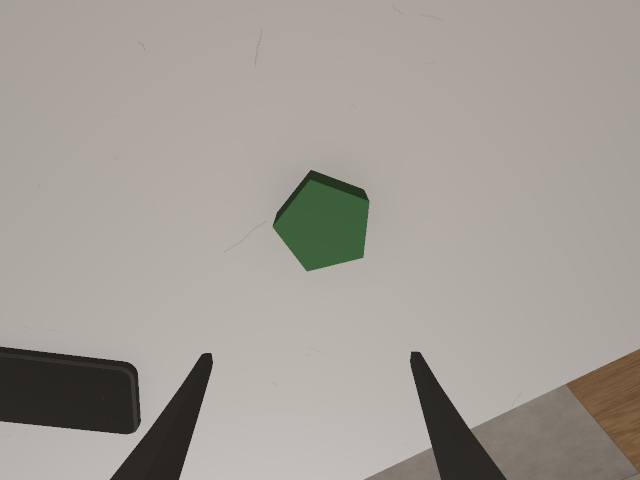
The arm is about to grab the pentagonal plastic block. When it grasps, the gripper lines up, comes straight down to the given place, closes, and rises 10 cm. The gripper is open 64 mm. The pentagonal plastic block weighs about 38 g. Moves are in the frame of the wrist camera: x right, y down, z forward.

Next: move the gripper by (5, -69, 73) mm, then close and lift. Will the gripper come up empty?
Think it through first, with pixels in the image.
Open fingertips: (263, 182) and (383, 182)
Their height above the table: 13 mm
Way in: clear.
The fingers overlap it by 10 mm from their tips.
They only catch its edge, so the first finger pushes it aside.
Answer: Yes.

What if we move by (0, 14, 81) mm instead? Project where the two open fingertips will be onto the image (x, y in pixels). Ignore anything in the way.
(258, 331) and (372, 330)

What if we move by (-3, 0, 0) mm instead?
(202, 357) and (401, 356)
